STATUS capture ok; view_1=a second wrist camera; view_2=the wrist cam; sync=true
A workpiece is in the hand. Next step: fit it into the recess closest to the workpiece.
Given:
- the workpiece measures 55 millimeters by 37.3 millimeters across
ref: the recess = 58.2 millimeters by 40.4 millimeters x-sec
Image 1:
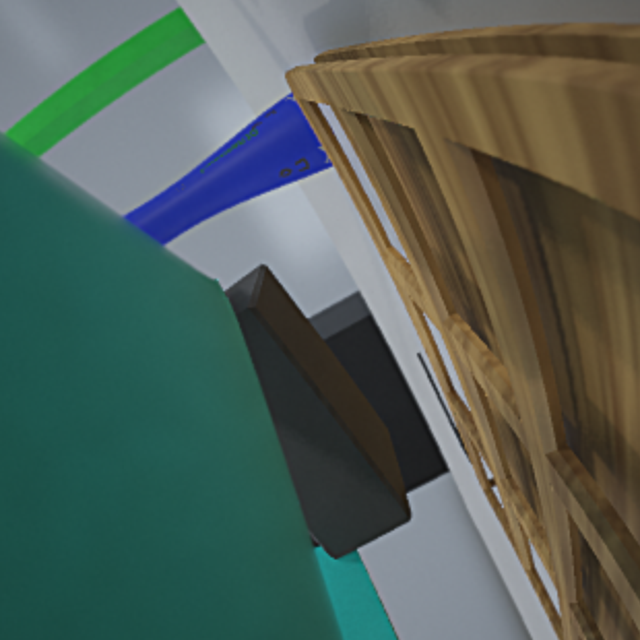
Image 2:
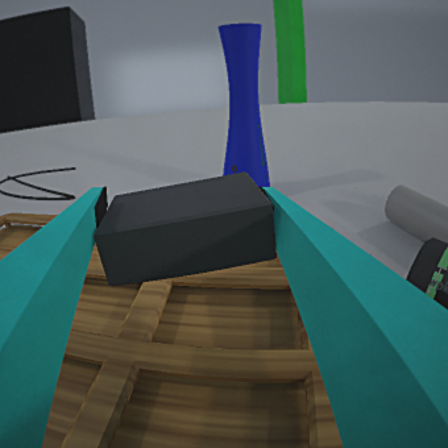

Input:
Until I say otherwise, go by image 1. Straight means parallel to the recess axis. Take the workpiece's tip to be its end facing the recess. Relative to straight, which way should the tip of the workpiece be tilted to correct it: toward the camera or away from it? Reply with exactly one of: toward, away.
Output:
away

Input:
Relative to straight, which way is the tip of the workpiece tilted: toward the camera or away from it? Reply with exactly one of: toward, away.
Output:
toward

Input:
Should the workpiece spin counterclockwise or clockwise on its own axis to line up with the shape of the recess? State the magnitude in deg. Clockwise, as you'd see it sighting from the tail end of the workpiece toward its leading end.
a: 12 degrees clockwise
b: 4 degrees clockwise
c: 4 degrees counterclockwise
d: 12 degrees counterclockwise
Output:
a

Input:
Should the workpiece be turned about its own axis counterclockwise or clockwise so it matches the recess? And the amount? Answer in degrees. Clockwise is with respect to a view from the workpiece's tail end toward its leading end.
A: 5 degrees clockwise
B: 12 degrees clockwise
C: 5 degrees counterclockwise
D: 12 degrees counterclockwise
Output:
B

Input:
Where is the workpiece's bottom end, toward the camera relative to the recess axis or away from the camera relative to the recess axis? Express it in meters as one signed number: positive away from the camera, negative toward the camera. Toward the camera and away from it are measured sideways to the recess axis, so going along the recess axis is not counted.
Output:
0.0058

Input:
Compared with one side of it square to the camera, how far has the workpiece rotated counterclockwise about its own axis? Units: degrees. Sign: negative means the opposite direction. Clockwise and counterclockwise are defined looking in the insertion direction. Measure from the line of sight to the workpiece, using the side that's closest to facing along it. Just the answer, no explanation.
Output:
-22

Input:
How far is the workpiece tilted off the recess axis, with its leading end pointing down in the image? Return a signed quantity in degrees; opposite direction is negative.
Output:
-5

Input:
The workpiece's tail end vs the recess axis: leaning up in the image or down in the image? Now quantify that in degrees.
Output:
Down, 5 degrees

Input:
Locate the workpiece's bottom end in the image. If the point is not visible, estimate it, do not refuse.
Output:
[337, 381]

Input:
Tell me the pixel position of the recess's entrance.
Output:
[434, 254]

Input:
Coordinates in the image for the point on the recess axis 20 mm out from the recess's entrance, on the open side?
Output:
[348, 301]

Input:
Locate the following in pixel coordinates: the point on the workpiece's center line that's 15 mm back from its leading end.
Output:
[280, 417]

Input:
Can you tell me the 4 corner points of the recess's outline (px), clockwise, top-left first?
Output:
[345, 115], [414, 138], [515, 410], [442, 319]

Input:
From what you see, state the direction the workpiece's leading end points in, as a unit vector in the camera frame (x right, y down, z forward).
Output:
[0.79, -0.52, -0.32]

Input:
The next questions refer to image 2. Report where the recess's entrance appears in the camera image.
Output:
[229, 309]

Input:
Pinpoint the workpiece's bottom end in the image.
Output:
[190, 249]

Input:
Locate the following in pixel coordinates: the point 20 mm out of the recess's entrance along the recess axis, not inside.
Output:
[230, 270]

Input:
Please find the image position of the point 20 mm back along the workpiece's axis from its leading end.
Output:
[180, 199]

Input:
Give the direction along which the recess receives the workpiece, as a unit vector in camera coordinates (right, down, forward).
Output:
[0.08, 0.94, 0.34]

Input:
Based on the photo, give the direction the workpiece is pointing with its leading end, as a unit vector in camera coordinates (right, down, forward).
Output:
[0.19, 0.94, 0.27]

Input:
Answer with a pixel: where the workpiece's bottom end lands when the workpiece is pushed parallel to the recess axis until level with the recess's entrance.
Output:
[194, 311]

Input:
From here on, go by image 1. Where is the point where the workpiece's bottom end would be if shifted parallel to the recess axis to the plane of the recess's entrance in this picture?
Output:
[461, 314]

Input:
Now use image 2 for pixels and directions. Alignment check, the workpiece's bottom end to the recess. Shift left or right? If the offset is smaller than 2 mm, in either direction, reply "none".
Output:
Right

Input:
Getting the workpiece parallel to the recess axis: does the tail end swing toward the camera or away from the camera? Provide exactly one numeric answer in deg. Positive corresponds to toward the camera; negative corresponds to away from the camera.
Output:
3

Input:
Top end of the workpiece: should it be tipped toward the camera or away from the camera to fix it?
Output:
toward
